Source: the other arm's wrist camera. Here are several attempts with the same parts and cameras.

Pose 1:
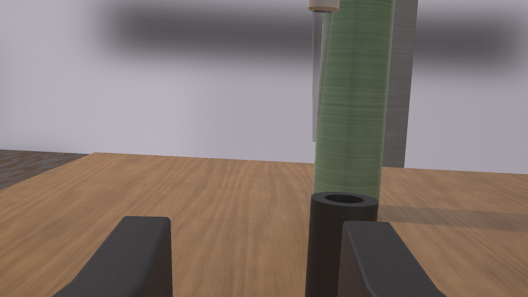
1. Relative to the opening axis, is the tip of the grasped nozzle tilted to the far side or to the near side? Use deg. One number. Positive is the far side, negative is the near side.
1

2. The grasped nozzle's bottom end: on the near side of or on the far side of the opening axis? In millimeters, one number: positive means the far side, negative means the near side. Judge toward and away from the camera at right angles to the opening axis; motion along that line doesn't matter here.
-3.6
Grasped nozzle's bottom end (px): [314, 141]
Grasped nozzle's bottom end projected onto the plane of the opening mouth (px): [310, 198]
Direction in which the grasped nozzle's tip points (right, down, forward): [-0.05, 0.99, 0.14]

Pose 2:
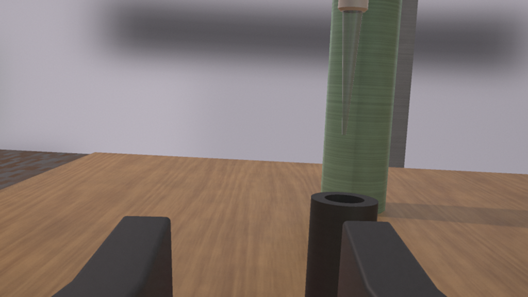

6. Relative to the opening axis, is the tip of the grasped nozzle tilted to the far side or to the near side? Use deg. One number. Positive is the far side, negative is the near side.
0

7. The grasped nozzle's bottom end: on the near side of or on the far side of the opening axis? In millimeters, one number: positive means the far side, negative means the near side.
8.2
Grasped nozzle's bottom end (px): [344, 134]
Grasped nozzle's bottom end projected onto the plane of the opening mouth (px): [340, 194]
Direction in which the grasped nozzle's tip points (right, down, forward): [-0.05, 0.99, 0.12]

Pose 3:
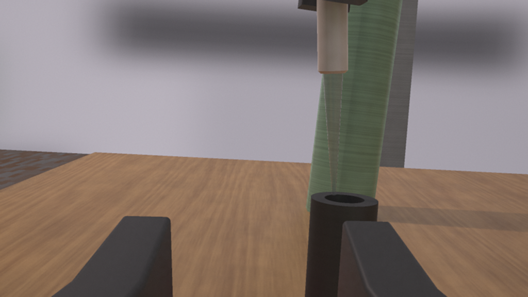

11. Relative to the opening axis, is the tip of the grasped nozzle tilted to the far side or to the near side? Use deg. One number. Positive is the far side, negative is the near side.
4

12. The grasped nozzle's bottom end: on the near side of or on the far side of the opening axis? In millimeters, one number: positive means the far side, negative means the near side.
4.6
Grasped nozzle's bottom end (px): [333, 194]
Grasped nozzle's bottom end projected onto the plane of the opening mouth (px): [333, 195]
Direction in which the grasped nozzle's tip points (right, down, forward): [0.03, 0.98, 0.18]

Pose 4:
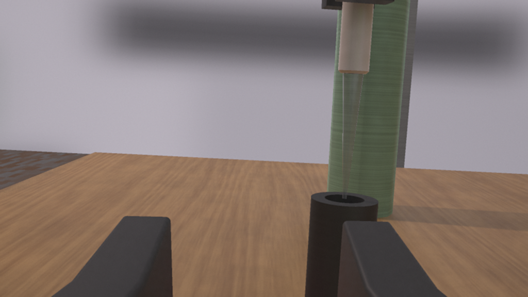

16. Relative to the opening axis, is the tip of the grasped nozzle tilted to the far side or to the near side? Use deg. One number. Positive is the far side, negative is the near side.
0

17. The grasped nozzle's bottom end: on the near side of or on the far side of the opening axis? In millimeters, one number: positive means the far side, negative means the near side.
0.0
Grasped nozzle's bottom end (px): [344, 198]
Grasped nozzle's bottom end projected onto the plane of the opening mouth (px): [344, 198]
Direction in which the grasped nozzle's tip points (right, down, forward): [-0.05, 0.99, 0.12]

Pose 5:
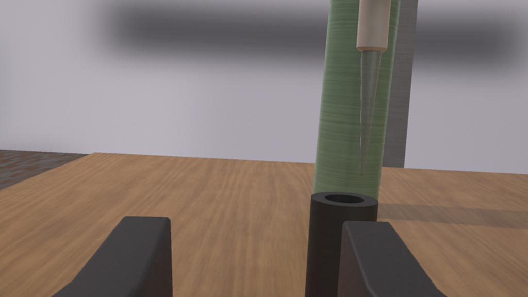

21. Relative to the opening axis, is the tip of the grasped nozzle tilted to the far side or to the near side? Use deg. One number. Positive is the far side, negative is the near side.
0

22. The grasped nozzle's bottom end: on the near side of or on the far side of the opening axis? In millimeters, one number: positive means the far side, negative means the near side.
3.9
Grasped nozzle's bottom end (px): [362, 175]
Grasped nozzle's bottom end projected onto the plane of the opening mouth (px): [360, 197]
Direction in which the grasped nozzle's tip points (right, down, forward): [-0.05, 0.99, 0.12]

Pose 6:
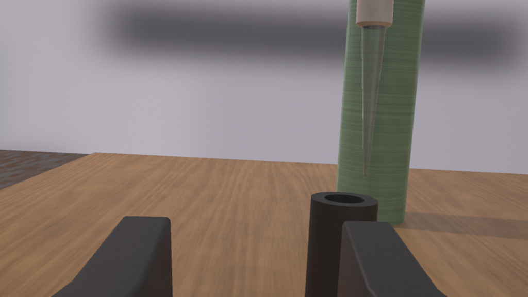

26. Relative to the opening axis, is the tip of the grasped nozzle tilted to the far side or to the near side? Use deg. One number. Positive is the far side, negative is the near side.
-3

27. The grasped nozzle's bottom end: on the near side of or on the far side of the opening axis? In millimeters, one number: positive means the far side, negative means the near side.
-28.2
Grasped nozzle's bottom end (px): [365, 175]
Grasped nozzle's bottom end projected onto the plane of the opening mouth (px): [362, 218]
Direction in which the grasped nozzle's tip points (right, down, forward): [-0.04, 1.00, 0.07]

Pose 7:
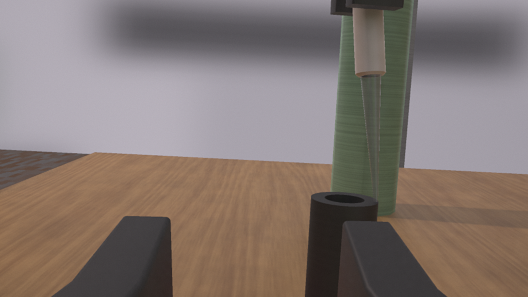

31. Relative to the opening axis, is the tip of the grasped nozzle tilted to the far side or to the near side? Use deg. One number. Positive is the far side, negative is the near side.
-7

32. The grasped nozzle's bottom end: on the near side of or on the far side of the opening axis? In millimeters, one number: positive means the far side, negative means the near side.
-2.0
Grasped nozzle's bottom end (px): [375, 201]
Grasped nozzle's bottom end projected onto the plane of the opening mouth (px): [375, 202]
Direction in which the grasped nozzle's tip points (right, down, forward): [0.04, 1.00, -0.02]
